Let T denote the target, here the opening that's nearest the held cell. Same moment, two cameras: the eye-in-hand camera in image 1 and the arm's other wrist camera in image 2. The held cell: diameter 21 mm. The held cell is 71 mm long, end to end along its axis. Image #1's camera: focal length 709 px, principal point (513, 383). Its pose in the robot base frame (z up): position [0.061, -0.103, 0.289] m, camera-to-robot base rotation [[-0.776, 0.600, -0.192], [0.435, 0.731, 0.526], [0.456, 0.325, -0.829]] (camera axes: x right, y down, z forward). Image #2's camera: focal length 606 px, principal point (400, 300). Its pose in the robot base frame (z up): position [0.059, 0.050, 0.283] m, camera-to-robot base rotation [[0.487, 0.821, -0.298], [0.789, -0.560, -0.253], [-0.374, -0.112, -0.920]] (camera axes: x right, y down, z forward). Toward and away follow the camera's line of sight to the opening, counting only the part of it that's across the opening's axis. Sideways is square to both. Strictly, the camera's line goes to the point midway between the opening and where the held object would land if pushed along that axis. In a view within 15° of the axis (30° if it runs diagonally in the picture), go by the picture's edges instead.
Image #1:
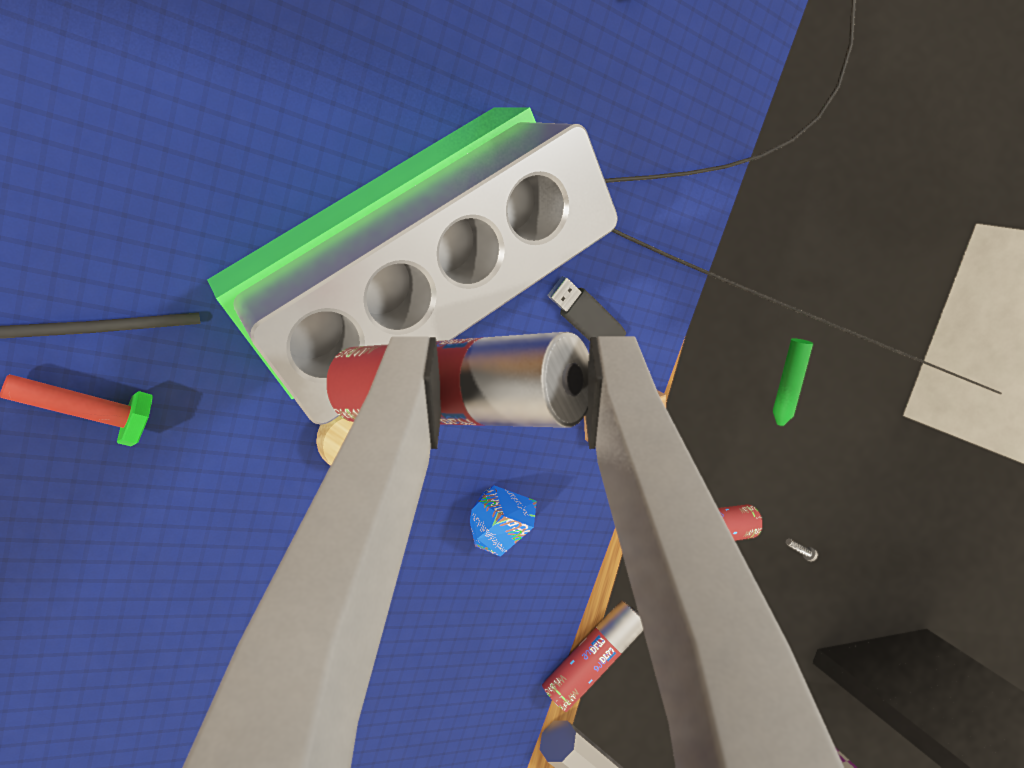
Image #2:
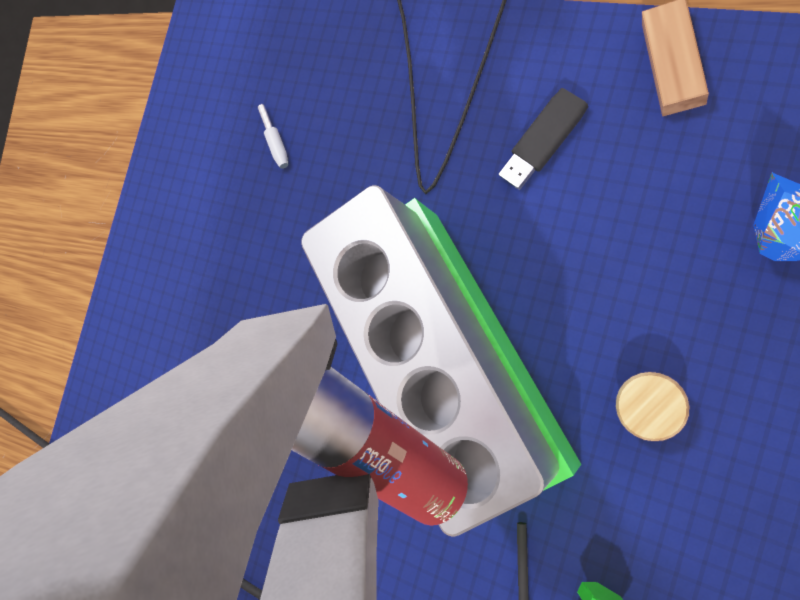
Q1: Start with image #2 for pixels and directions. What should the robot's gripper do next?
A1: Swing the held cell's back end 31 degrees down in the image, pivoting on its tip. Shift the held cell 0.6 mm up in the image and 0.9 mm away from the camera. Then guide it straight in.
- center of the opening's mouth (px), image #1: (326, 346)
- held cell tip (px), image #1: (355, 384)
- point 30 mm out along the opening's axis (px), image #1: (352, 376)
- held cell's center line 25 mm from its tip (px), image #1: (421, 383)
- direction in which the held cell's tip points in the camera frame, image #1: [-0.80, 0.02, 0.60]
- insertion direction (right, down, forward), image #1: [-0.46, -0.32, 0.83]
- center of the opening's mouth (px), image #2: (465, 472)
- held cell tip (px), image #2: (437, 489)
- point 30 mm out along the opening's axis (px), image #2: (438, 487)
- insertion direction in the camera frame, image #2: [0.37, 0.11, 0.92]
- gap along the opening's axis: 34.0 mm
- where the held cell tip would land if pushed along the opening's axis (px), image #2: (468, 472)
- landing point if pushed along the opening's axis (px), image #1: (326, 349)
